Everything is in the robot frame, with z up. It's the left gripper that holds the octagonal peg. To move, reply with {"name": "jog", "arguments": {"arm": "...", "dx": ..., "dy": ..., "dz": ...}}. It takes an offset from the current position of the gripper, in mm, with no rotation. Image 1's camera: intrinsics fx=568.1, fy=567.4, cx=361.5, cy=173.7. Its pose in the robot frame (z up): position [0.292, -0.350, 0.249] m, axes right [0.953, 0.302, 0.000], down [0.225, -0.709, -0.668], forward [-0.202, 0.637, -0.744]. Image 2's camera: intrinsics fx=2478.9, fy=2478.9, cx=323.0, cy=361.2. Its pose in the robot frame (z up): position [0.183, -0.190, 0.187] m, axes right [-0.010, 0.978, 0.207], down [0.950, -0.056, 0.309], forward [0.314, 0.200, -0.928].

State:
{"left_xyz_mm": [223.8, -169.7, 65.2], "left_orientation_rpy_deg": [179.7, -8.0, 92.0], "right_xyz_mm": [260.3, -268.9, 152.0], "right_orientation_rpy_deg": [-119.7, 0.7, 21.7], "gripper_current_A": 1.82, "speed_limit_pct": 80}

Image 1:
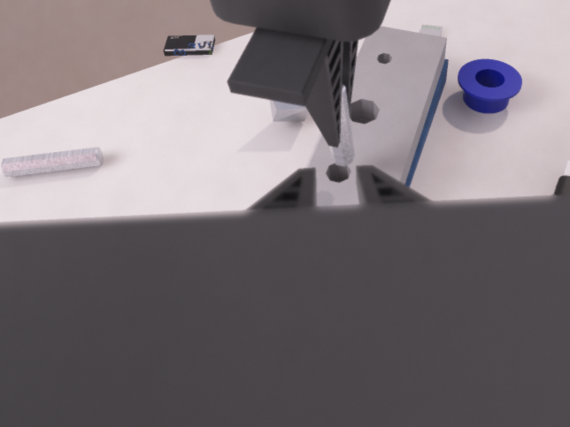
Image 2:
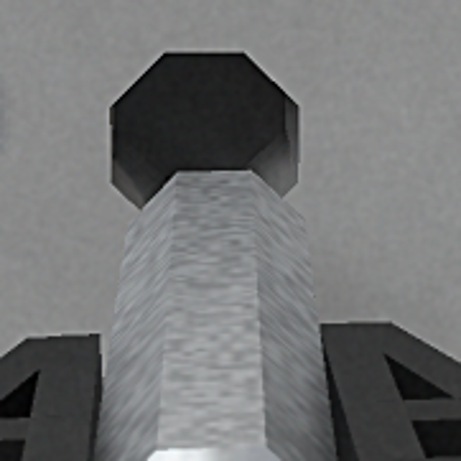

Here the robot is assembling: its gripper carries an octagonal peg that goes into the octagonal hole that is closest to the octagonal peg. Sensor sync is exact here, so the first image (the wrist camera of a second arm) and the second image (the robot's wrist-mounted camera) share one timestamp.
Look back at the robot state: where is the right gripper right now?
[260.3, -268.9, 152.0]
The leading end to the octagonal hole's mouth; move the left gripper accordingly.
{"name": "jog", "arguments": {"arm": "left", "dx": -3.6, "dy": 1.5, "dz": -13.6}}
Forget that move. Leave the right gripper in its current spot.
{"name": "jog", "arguments": {"arm": "right", "dx": 0.0, "dy": 0.0, "dz": 0.0}}
